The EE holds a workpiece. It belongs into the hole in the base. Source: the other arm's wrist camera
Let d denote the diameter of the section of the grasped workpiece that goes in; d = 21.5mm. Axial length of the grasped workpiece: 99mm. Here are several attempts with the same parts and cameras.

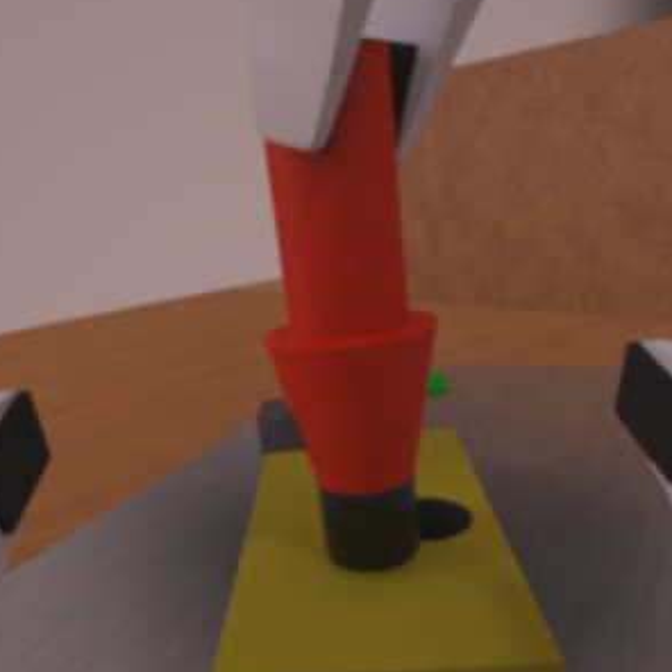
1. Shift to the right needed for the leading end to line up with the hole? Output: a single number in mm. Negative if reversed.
12
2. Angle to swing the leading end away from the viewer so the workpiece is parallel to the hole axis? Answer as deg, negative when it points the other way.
-1
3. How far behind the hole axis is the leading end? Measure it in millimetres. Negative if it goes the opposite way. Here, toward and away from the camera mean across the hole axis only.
-18

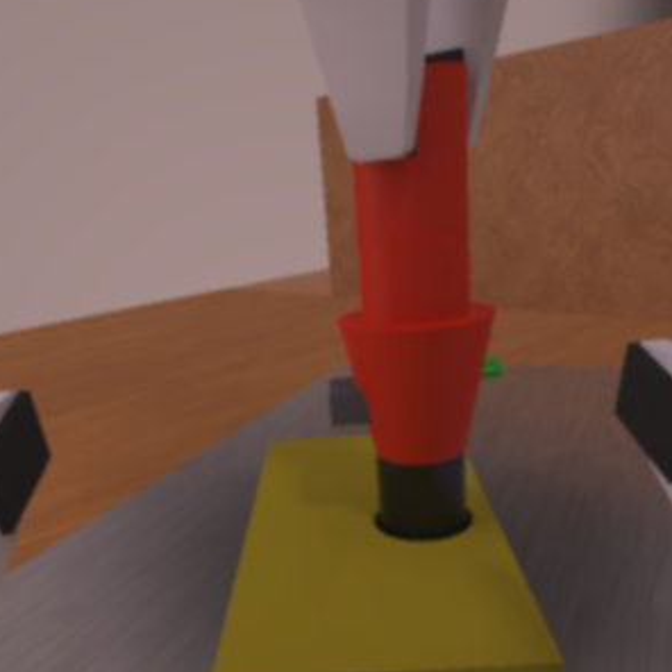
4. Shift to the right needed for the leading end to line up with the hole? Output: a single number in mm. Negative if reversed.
0
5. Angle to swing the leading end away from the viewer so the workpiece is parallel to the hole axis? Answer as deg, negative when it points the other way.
0
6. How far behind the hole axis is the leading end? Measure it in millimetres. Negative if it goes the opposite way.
0

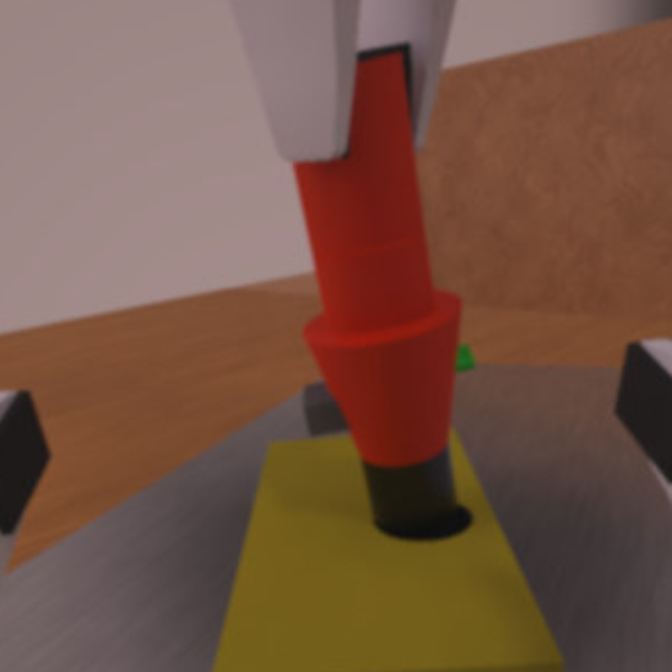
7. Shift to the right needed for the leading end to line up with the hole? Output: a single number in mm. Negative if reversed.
2
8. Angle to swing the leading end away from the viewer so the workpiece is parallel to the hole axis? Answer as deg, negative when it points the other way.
-8
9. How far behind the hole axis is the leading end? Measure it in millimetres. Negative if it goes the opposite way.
1

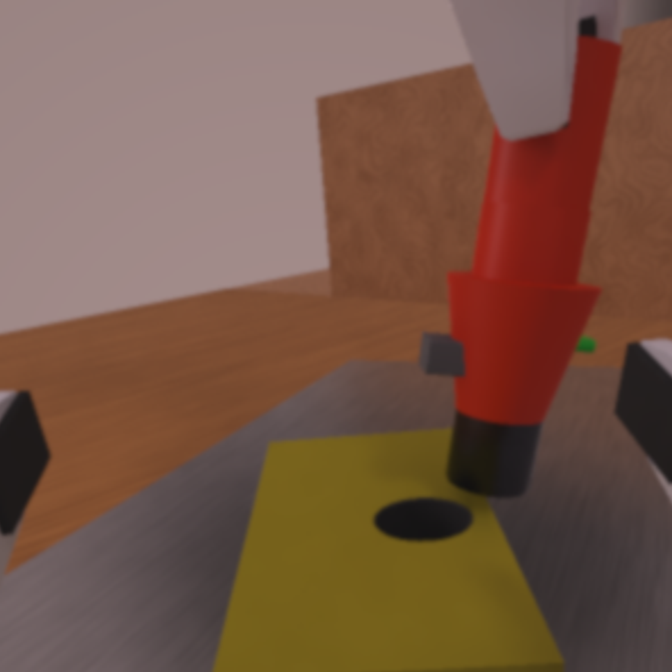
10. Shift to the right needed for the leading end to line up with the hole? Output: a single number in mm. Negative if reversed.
-16
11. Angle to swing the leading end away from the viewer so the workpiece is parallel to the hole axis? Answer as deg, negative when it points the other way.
4
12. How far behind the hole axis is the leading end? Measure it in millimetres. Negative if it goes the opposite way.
10

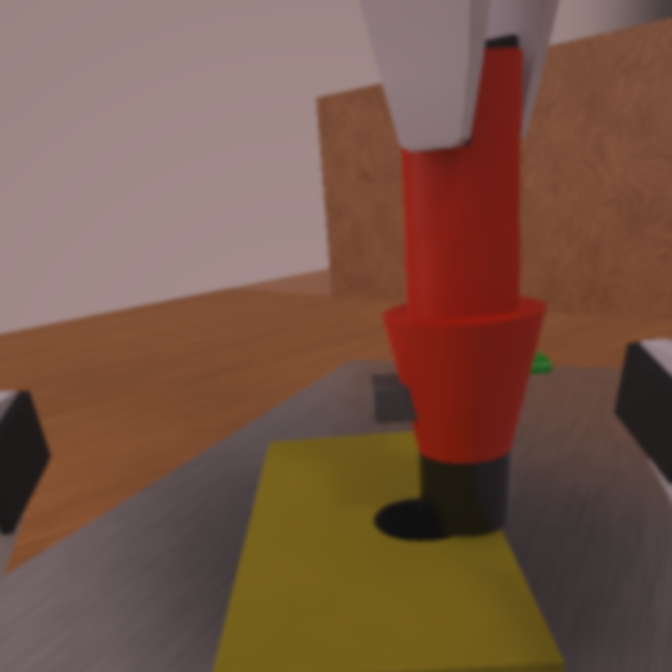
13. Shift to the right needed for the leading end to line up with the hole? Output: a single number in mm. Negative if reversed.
-10
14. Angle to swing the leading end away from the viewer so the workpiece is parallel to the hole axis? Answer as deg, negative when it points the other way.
0
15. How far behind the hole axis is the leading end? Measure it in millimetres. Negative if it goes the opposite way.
-2

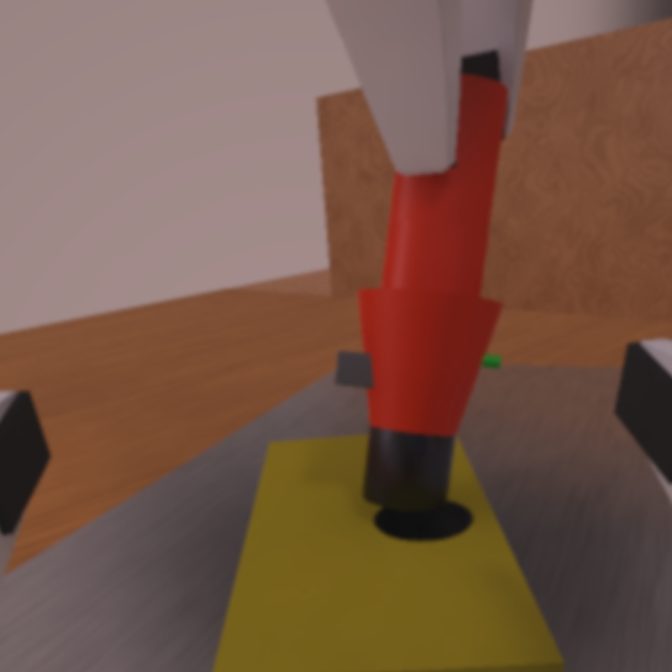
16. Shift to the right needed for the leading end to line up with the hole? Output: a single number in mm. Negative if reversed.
5
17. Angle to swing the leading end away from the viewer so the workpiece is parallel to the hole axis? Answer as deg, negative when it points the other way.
15
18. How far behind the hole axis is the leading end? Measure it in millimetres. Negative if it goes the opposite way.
3

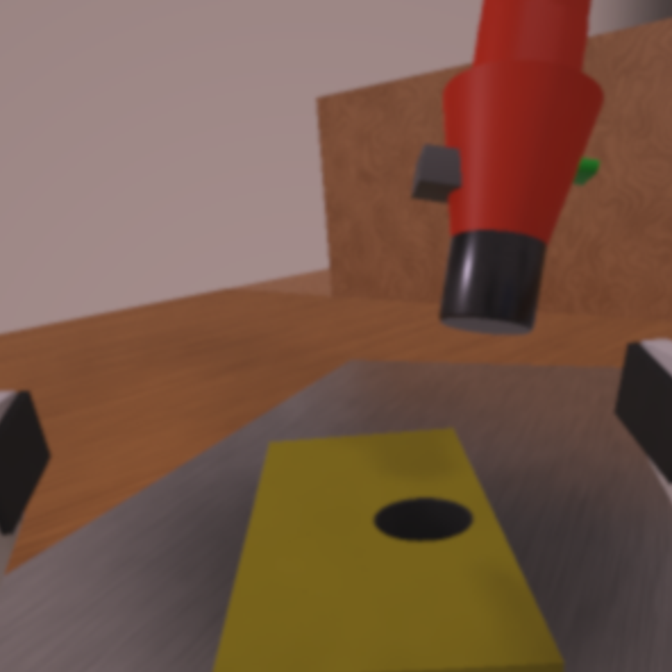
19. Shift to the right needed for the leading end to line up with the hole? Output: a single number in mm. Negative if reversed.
-15
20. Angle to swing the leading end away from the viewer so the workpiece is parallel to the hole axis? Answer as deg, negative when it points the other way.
21
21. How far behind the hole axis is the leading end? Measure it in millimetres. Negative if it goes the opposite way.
5

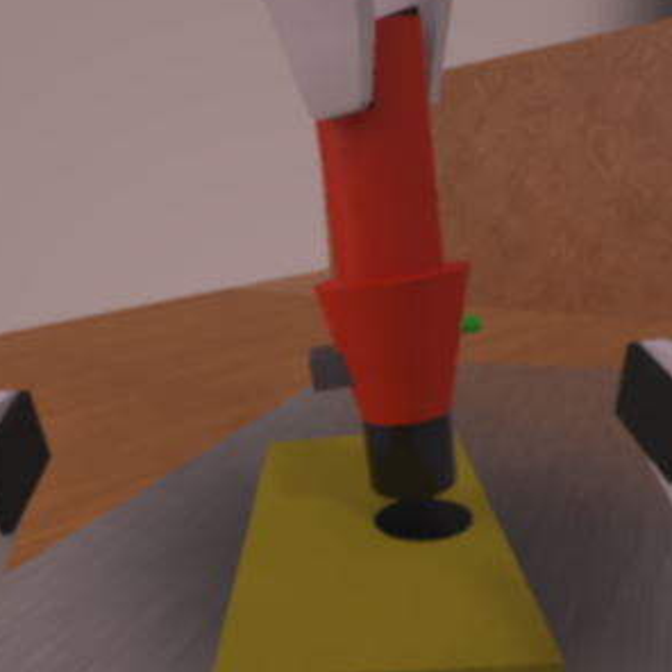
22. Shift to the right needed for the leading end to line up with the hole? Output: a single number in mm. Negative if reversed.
2
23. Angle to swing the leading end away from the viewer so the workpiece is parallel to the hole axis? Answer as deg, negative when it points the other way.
2
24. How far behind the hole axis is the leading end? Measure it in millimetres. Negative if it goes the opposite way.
1
